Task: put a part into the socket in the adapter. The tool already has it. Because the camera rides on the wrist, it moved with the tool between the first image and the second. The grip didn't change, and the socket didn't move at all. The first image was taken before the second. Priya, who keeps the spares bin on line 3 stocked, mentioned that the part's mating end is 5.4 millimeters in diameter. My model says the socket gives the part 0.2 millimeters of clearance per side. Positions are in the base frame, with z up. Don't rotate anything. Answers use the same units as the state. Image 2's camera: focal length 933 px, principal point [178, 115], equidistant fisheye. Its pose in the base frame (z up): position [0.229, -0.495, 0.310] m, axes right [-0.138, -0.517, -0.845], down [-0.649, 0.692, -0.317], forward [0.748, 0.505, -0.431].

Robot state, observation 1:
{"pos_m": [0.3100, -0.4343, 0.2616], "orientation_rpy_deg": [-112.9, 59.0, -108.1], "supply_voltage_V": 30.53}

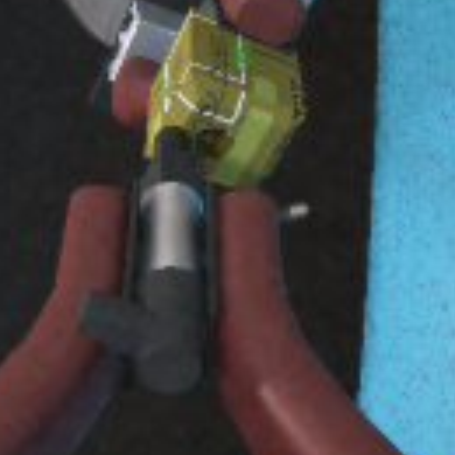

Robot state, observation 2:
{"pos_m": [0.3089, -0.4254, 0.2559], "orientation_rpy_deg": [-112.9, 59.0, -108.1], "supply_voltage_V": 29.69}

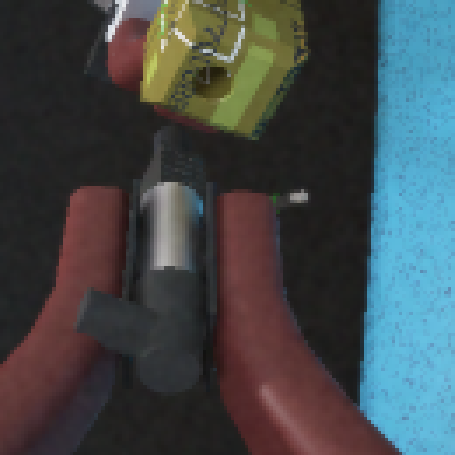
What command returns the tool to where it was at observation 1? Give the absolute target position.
[0.3100, -0.4343, 0.2616]
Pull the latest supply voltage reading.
29.69 V
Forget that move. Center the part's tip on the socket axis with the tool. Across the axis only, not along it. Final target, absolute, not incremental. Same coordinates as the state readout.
[0.3089, -0.4366, 0.2559]
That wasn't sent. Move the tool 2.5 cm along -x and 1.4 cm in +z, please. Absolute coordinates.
[0.2839, -0.4254, 0.2699]
